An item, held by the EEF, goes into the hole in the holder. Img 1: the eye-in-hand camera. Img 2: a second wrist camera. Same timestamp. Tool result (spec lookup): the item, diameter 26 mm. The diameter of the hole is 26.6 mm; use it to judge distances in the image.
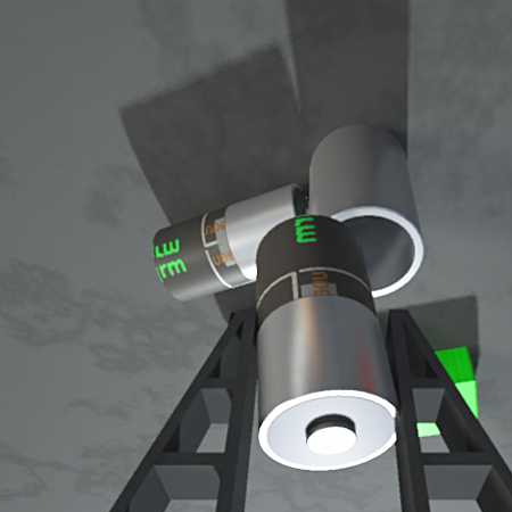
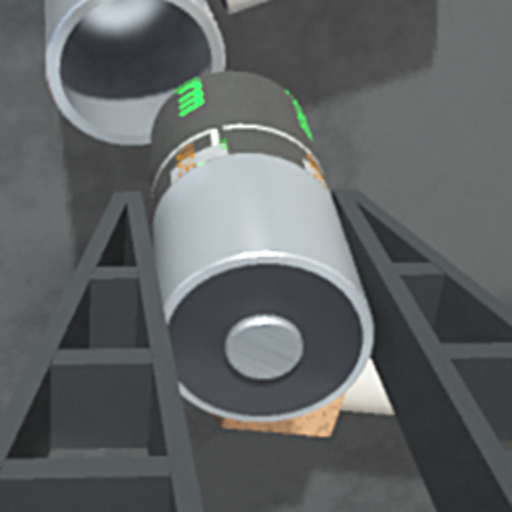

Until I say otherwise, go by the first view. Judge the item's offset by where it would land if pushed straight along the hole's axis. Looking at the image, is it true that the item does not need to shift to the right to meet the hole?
No
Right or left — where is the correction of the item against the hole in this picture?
Right
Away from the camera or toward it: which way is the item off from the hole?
toward
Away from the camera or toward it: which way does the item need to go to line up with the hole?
away
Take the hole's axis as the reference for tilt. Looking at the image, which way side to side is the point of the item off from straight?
Left
